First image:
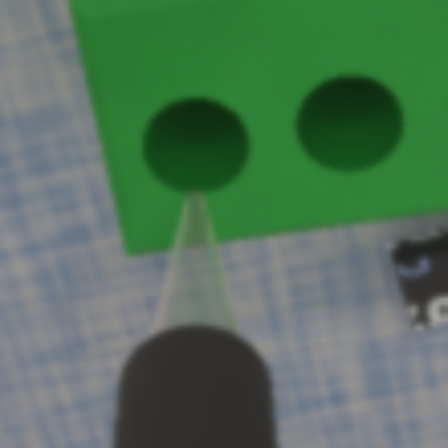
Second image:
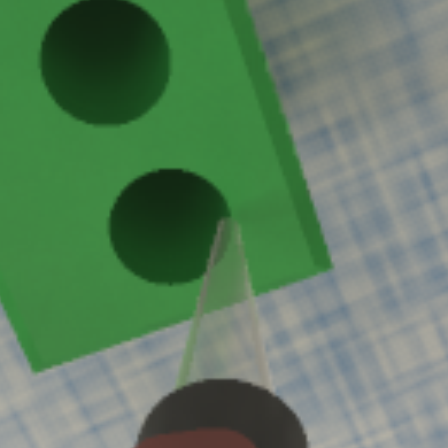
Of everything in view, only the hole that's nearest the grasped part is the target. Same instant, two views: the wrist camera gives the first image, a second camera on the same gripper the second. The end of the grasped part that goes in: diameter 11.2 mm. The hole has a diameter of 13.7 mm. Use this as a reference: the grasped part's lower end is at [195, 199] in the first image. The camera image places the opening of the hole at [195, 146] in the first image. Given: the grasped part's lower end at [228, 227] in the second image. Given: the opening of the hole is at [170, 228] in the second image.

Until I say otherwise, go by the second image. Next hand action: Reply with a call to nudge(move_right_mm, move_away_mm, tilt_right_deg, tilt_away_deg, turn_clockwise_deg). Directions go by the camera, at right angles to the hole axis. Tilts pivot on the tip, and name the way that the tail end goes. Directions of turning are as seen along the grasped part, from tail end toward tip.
nudge(-6.3, 0.0, 6, 0, 0)
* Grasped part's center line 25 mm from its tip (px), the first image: [195, 286]
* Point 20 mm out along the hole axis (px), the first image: [195, 224]
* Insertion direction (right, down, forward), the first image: [0.00, -0.62, 0.79]
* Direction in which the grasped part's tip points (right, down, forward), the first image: [0.00, -0.54, 0.84]
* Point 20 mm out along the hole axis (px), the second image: [182, 306]
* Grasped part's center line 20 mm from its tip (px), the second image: [226, 309]
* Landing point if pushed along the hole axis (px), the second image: [226, 218]
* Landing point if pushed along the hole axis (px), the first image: [195, 190]
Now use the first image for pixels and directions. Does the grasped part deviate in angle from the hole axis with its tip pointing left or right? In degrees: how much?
0°
